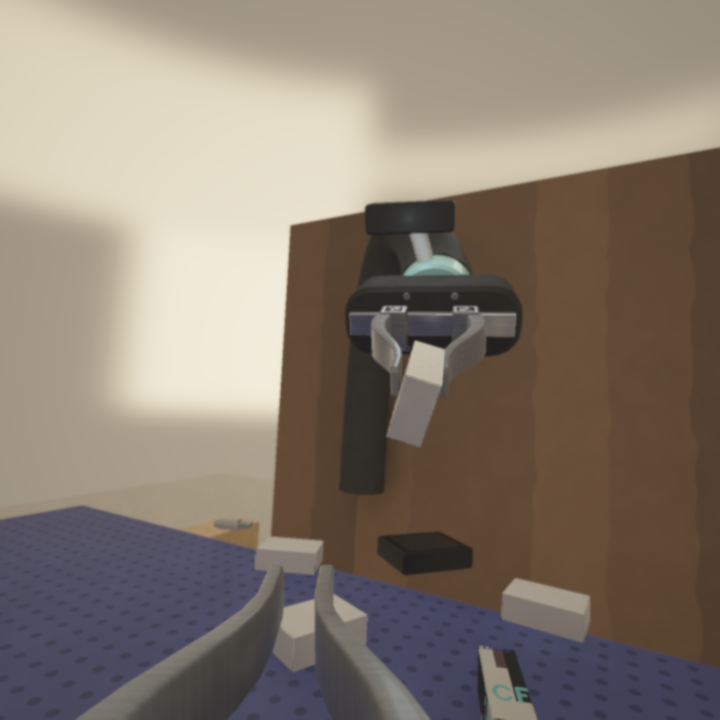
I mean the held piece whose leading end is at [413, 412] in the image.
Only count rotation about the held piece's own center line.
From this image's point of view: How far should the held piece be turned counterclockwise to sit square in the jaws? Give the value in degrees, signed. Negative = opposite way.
16.9

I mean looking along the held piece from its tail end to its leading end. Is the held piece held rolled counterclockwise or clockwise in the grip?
Counterclockwise

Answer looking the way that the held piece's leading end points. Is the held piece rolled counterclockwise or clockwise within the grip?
Counterclockwise
